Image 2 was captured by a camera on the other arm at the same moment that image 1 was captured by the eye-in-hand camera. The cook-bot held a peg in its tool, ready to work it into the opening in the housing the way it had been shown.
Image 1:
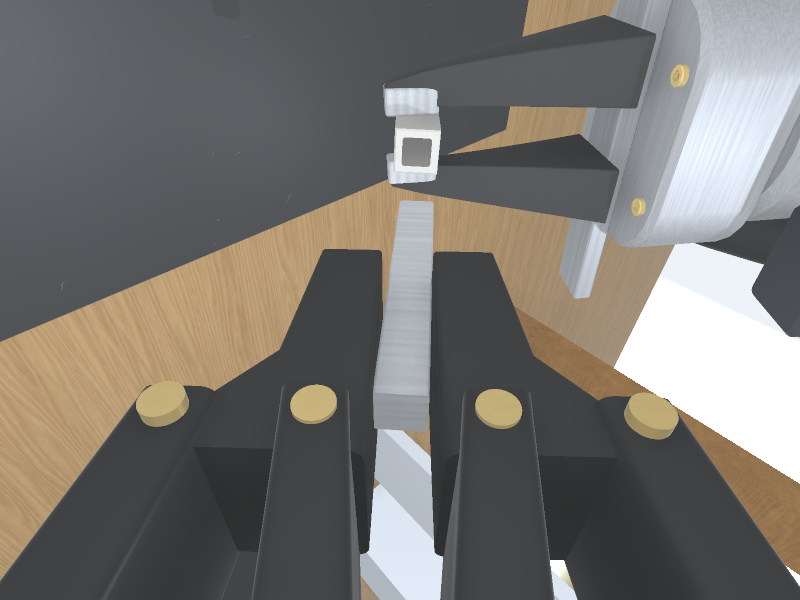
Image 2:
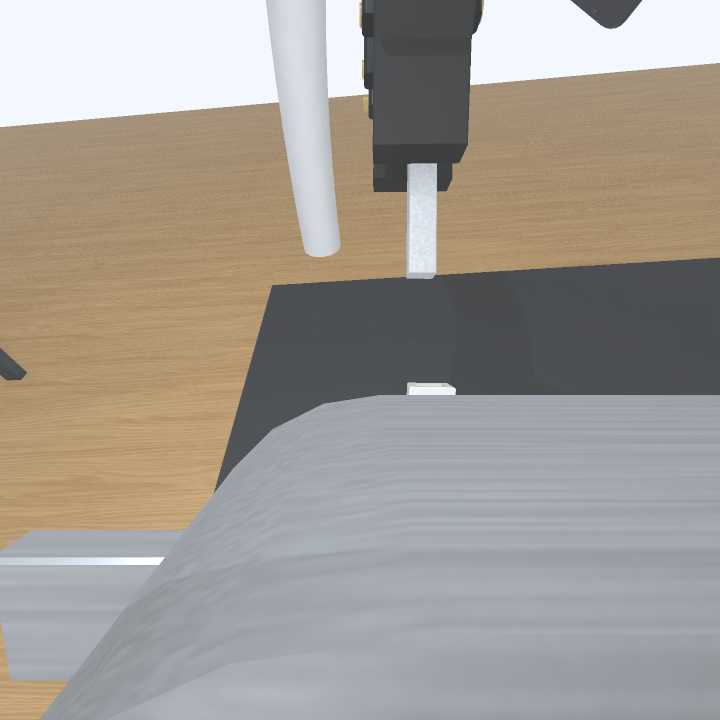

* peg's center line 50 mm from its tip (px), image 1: (401, 396)
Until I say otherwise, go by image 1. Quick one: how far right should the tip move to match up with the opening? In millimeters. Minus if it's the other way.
0
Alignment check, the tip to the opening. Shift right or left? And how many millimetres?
0 mm
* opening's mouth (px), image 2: (429, 384)
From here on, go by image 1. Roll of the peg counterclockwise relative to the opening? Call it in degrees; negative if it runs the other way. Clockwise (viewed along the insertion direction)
2
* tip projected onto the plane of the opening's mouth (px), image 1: (415, 162)
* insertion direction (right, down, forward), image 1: [0.02, -0.62, 0.78]
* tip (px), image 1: (416, 216)
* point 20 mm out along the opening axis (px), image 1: (417, 185)
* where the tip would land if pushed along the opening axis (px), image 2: (419, 384)
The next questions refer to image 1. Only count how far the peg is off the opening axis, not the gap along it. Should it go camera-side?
Yes.
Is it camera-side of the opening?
No.
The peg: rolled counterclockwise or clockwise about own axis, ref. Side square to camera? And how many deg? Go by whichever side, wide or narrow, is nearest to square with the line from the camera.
counterclockwise, 2 degrees
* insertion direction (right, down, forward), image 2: [-0.01, 1.00, 0.04]
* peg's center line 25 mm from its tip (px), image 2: (421, 182)
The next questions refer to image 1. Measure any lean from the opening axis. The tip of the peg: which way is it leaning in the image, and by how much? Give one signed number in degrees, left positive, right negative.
-3°
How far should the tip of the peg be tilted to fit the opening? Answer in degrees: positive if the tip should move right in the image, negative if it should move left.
-3°
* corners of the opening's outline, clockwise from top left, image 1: (402, 137), (432, 138), (429, 167), (401, 165)
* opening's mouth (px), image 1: (416, 152)
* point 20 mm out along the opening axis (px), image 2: (430, 310)
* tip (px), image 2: (420, 275)
